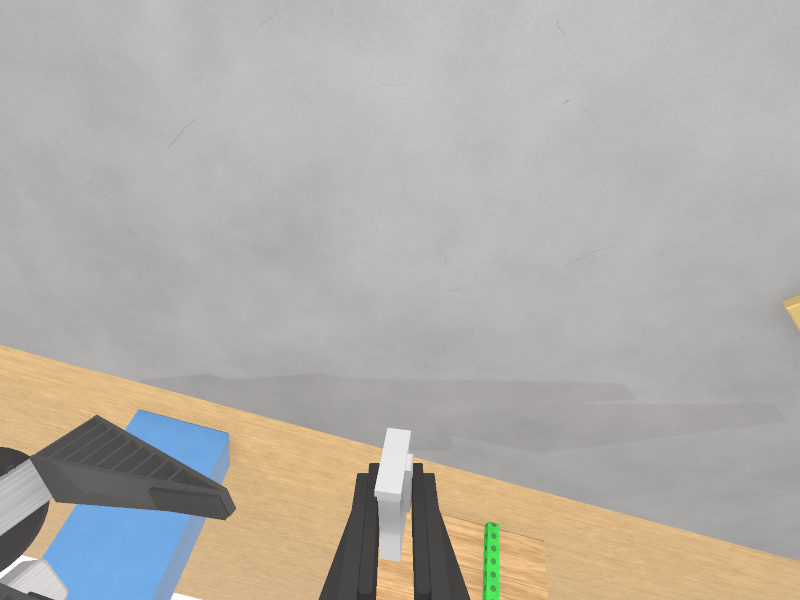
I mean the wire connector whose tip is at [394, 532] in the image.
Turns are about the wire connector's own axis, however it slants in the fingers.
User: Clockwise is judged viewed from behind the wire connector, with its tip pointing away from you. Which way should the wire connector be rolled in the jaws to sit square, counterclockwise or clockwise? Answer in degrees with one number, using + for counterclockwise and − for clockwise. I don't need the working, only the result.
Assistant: 8
